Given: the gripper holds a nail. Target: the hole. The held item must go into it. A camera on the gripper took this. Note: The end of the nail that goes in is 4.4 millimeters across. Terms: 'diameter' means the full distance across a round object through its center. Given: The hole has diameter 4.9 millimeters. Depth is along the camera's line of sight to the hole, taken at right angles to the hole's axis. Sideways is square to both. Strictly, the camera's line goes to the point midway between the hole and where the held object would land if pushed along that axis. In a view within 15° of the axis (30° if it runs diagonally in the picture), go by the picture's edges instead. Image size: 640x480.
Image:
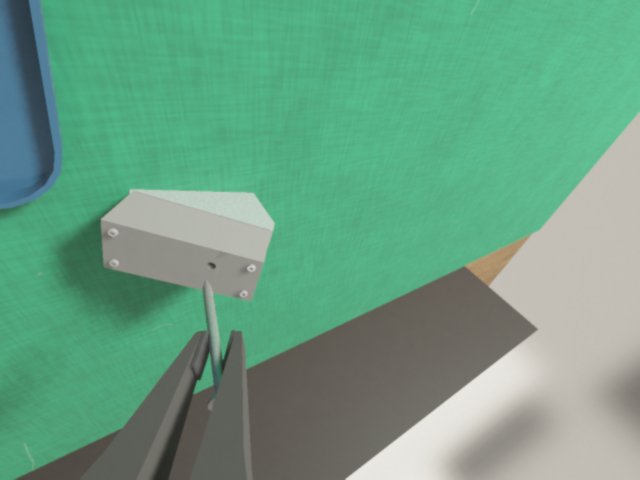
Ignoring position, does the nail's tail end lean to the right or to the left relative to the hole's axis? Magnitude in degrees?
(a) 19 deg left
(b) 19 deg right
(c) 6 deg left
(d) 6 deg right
b
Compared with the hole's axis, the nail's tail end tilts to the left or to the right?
right
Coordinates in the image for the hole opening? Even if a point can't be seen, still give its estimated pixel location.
(211, 265)
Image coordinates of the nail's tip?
(205, 279)
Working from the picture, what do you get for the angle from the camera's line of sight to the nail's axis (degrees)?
40 deg
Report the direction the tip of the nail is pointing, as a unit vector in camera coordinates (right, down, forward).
[-0.38, -0.54, 0.75]
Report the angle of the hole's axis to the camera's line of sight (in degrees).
44 deg
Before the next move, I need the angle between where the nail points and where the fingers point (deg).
21 deg
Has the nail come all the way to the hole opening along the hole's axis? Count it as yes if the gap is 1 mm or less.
no
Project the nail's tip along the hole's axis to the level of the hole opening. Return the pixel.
(211, 267)
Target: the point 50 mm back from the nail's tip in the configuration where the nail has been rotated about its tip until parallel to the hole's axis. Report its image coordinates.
(165, 371)
